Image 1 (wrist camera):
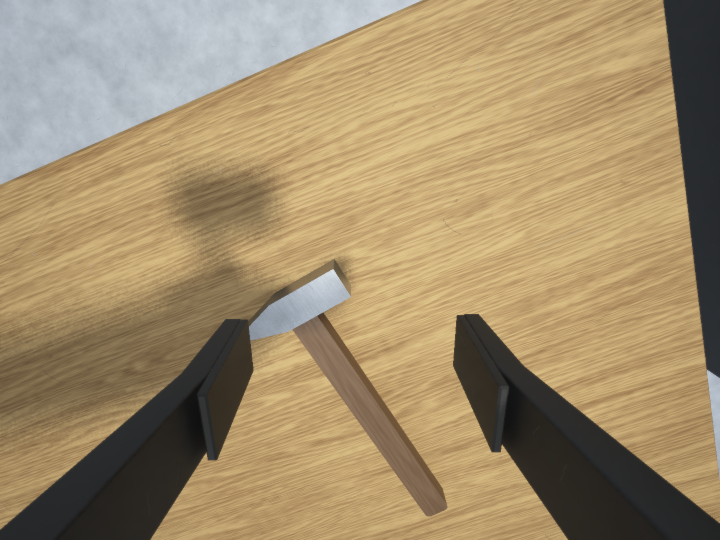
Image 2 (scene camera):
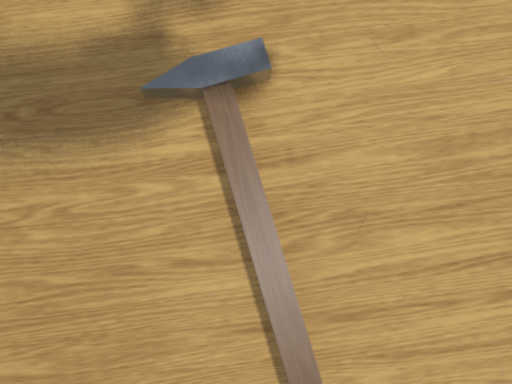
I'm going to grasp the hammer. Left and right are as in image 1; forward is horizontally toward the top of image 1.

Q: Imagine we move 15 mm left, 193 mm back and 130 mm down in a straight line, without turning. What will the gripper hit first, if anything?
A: Nothing
